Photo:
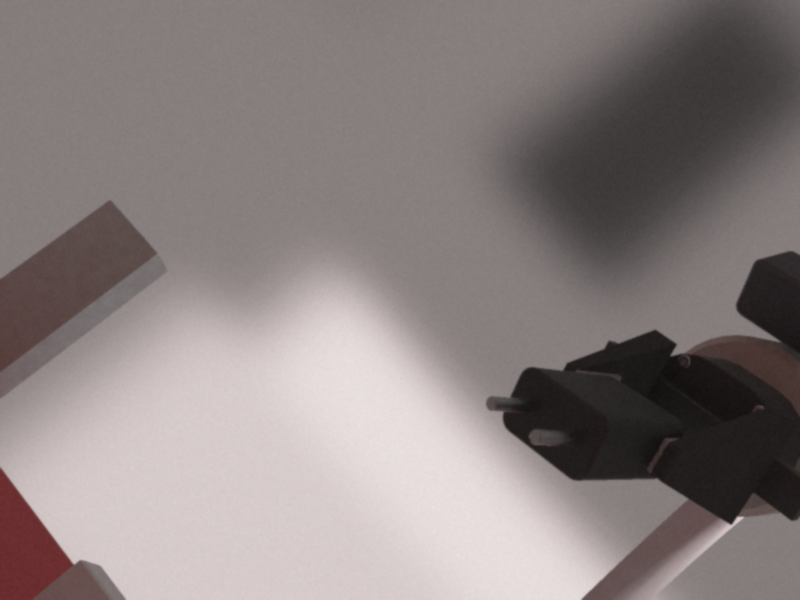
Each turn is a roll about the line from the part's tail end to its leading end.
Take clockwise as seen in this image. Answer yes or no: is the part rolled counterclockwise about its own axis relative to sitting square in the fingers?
yes
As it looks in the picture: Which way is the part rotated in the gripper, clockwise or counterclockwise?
counterclockwise
